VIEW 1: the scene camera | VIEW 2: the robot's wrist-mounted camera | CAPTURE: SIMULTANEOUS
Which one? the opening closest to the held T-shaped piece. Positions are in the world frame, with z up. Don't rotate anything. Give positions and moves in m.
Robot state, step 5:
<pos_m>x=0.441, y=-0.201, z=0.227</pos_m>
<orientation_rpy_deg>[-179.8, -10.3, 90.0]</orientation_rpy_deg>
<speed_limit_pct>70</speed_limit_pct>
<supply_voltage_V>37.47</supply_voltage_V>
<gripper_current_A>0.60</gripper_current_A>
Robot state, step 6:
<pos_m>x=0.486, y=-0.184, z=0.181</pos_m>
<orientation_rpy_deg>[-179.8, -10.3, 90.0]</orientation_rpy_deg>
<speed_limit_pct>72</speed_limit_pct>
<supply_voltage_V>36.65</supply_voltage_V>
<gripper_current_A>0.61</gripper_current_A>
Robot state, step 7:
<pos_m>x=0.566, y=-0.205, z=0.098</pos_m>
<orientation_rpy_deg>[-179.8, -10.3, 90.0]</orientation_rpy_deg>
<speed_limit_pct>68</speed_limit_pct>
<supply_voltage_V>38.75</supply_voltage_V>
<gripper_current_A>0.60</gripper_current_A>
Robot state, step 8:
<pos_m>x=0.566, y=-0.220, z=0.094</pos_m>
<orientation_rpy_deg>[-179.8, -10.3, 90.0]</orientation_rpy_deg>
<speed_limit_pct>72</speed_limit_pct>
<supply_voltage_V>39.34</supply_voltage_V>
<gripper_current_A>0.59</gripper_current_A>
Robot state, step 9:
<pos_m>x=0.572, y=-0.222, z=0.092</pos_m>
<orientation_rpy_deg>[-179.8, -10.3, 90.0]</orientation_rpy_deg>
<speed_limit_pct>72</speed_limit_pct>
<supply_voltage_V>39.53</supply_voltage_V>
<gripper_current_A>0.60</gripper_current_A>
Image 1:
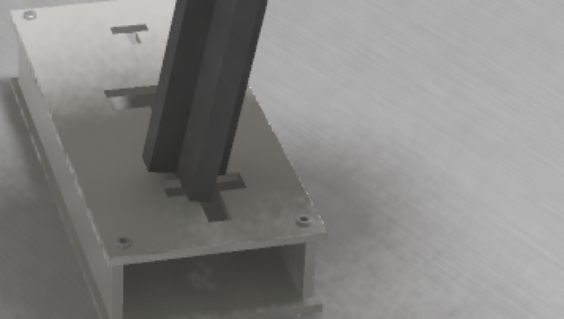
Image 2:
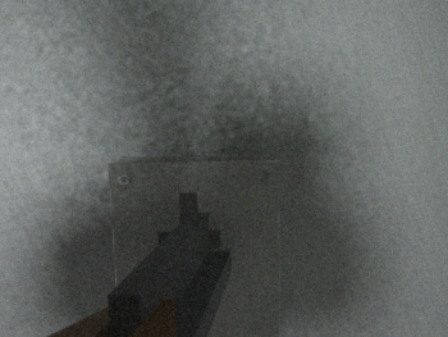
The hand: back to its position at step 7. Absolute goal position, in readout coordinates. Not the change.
x=0.566, y=-0.205, z=0.098

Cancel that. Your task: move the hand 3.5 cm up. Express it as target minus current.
x=0.000, y=0.000, z=0.035

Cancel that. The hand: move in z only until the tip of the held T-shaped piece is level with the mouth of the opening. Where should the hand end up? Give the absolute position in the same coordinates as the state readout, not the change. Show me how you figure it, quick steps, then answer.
Now at x=0.572, y=-0.222, z=0.092
Move by x=0.000, y=0.000, z=-0.002
x: 0.572 + 0.000 = 0.572
y: -0.222 + 0.000 = -0.222
z: 0.092 - 0.002 = 0.090
Final answer: x=0.572, y=-0.222, z=0.090
